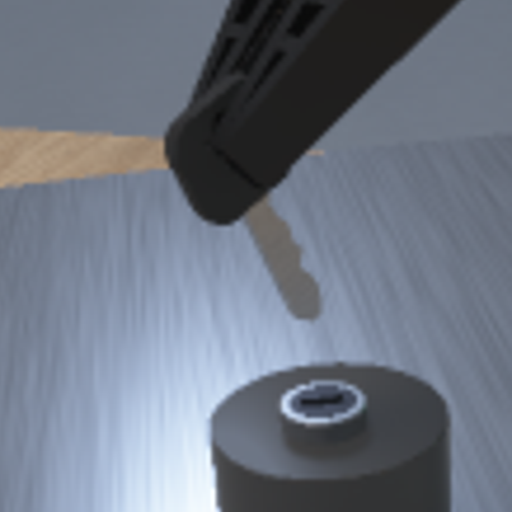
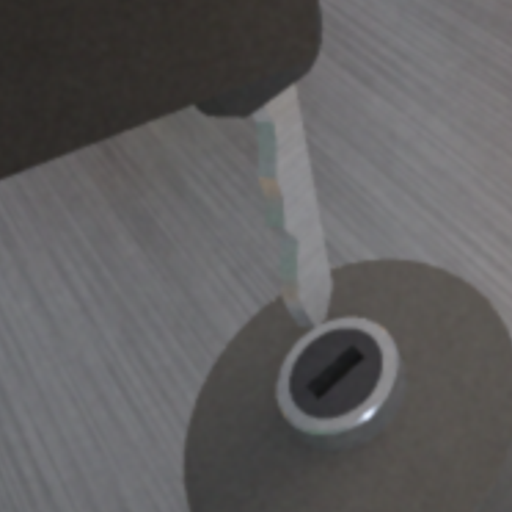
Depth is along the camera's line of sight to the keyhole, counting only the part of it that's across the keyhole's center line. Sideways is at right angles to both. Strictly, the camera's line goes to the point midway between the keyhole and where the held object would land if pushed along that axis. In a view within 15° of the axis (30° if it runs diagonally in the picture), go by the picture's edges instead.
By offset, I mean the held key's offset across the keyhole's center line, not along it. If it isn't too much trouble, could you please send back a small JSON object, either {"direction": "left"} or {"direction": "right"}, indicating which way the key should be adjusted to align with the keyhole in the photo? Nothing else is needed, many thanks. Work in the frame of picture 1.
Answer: {"direction": "right"}

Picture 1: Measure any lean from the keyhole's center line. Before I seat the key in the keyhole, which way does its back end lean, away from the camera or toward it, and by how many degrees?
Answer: Toward the camera, by 15 degrees.

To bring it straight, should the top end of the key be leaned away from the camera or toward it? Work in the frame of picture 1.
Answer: Lean it 15 degrees away from the camera.

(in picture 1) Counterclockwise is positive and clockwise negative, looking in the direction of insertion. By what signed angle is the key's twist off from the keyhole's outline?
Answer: +31°

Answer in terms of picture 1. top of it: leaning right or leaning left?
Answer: left

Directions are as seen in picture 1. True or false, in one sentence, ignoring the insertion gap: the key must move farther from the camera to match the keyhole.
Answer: False, it must not move farther from the camera.

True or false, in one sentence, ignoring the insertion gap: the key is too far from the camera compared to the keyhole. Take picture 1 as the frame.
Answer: True, it is too far from the camera.
